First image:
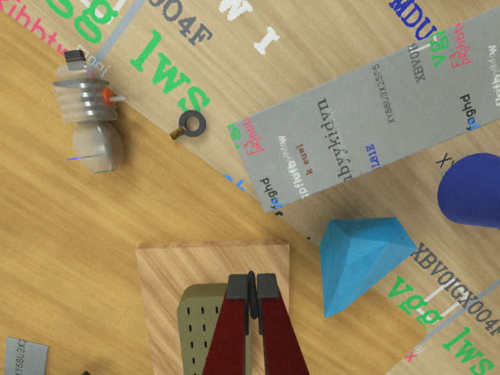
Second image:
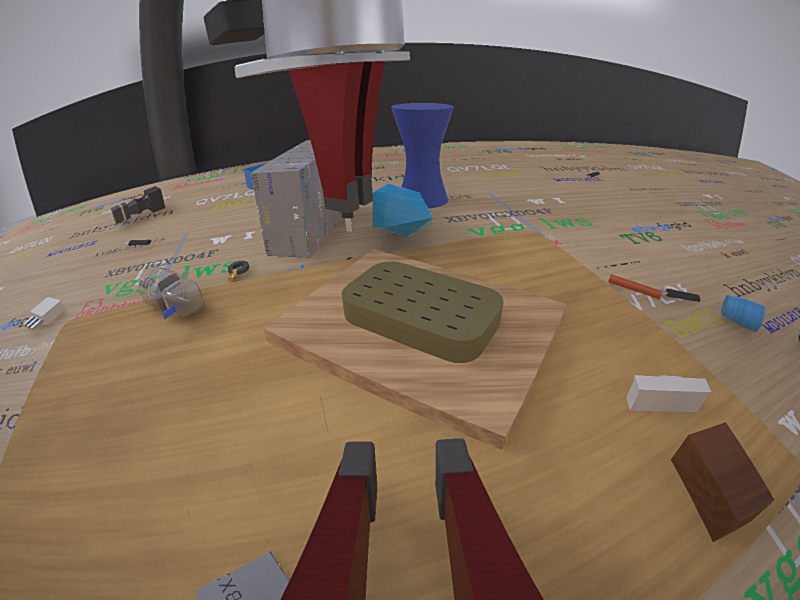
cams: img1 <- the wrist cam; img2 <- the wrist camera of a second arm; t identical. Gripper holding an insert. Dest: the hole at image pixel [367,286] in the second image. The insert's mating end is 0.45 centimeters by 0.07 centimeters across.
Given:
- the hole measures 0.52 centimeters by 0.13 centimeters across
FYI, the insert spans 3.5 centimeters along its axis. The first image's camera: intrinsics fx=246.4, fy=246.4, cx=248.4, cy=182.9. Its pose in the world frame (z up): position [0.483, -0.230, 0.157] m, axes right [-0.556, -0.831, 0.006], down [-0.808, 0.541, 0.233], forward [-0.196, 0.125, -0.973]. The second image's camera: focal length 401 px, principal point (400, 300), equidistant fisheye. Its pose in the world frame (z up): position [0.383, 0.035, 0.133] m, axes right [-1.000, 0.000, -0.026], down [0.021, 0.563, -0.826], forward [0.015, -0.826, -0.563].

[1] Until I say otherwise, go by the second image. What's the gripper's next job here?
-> Swing the insert's back end 2° right and 5° to the near side, pivoting on its tip. Shift the insert 7.4 mm right and 47.1 mm to the near side. Then slide it straight in.

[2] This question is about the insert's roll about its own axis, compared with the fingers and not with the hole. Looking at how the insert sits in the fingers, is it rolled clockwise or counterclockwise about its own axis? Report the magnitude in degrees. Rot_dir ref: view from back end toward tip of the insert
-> Unclear from this view: probably between 29° clockwise and 7° counterclockwise. I'd look again from closer, or from another side.

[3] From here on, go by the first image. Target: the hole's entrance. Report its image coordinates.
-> (202, 310)

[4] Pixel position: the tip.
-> (250, 269)

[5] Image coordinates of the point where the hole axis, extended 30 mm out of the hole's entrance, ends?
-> (192, 352)

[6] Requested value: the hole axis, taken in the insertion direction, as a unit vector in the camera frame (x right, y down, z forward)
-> [-0.01, -0.23, 0.97]

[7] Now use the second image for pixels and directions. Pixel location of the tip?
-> (349, 231)

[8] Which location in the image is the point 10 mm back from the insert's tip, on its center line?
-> (347, 215)

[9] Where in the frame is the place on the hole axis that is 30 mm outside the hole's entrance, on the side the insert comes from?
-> (363, 234)

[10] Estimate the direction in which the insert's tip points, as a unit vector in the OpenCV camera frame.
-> [0.08, 0.86, 0.50]

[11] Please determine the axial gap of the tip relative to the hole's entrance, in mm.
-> 11.2 mm

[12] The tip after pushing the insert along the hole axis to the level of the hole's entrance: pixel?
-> (351, 247)

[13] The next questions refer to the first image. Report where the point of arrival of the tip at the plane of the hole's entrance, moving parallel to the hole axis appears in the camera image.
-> (250, 259)

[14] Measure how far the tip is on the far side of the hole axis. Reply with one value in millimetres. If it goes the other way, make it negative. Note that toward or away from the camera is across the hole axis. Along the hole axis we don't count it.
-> -40.5

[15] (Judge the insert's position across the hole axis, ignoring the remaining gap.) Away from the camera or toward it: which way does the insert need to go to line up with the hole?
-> away
